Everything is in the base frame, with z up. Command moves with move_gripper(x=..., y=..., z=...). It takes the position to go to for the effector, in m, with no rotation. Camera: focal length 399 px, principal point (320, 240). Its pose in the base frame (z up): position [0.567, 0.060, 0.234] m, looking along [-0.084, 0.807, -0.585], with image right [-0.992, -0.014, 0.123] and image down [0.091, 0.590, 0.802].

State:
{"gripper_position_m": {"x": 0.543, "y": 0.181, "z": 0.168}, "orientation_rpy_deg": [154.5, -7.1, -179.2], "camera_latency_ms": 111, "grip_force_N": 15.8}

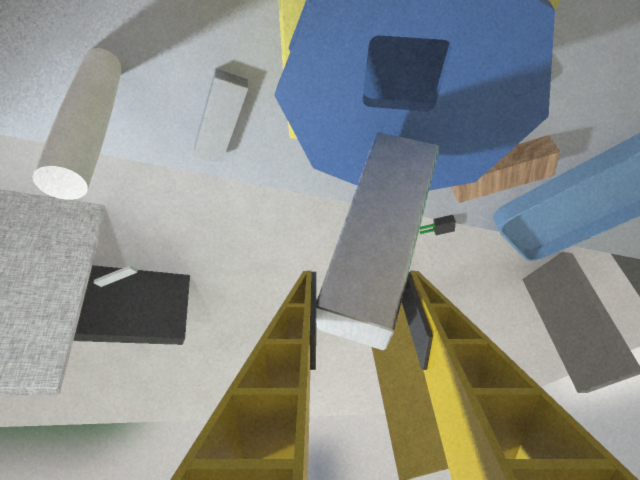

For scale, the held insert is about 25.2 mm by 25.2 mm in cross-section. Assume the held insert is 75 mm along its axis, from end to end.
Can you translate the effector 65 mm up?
move_gripper(x=0.543, y=0.181, z=0.233)
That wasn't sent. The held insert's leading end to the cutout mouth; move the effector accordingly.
move_gripper(x=0.545, y=0.152, z=0.155)
